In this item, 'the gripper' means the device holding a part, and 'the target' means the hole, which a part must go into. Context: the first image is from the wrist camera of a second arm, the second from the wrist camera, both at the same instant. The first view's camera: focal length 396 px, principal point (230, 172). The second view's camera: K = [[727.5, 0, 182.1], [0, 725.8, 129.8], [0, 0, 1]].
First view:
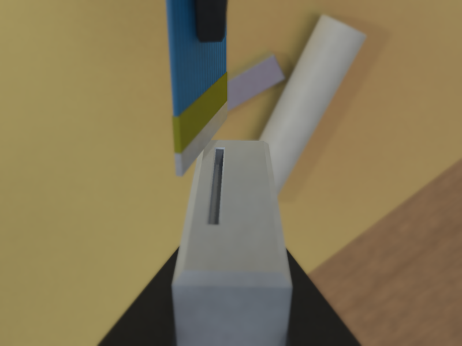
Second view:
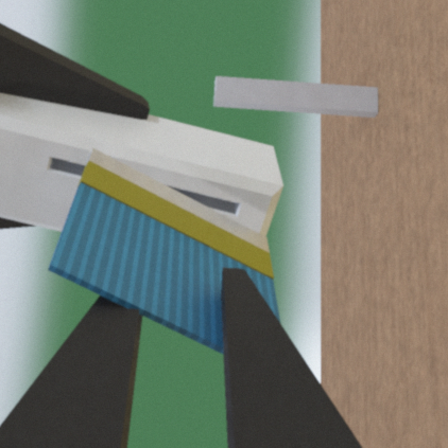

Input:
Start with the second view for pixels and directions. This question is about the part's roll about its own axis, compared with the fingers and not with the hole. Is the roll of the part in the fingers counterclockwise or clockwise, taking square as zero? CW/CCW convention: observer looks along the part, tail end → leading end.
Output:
Clockwise
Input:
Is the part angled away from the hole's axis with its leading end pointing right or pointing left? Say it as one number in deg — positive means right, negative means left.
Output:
0.0
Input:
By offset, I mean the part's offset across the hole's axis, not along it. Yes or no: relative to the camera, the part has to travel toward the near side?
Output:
No
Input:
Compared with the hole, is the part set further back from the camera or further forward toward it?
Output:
Further forward
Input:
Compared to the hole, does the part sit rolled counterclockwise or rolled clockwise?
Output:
Clockwise
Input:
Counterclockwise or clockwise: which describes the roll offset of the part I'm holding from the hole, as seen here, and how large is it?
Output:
Clockwise, 14.6°.
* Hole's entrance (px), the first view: (217, 179)
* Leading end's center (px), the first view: (205, 142)
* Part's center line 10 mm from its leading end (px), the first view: (204, 90)
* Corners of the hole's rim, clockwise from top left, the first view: (215, 147), (223, 148), (218, 223), (207, 223)
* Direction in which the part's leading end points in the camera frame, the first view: [-0.01, 0.87, 0.49]
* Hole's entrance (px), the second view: (144, 187)
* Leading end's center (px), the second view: (179, 196)
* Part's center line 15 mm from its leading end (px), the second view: (176, 256)
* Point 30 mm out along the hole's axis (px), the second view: (123, 316)
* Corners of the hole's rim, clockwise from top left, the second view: (51, 158), (239, 204), (235, 215), (49, 169)
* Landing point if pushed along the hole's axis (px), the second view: (180, 180)
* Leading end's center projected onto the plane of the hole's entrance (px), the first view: (205, 167)
